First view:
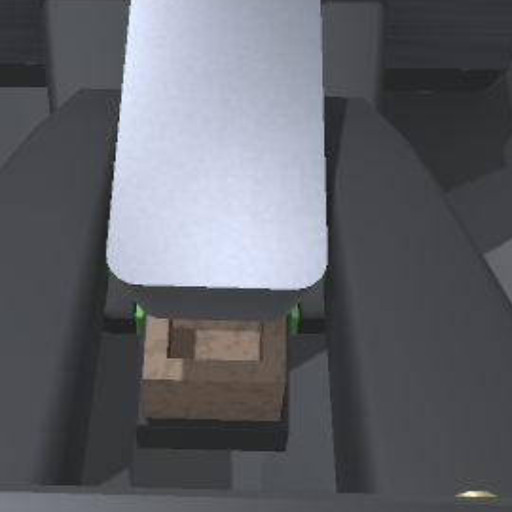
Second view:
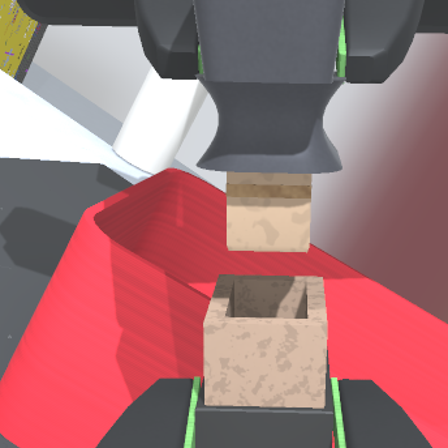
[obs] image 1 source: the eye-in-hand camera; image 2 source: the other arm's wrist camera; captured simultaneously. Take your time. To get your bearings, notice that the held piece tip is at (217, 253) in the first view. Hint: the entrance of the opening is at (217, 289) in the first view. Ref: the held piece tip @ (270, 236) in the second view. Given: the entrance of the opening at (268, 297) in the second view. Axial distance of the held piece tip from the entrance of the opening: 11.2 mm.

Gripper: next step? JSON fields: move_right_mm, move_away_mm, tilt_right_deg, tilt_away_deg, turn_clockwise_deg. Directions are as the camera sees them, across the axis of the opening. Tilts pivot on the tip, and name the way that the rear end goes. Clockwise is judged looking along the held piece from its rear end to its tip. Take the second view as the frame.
{"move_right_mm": -0.1, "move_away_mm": 0.0, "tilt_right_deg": 0, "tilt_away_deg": 0, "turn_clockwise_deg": 0}
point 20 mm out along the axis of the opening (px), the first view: (219, 222)
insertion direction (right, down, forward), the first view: [-0.04, 0.61, 0.79]
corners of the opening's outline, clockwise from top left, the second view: (234, 279), (306, 281), (307, 318), (224, 316)
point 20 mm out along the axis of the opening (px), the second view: (270, 185)
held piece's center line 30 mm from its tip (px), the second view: (272, 55)
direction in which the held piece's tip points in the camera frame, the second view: [-0.02, 0.94, 0.34]
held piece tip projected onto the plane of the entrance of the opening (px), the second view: (269, 297)
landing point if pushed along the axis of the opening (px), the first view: (216, 289)
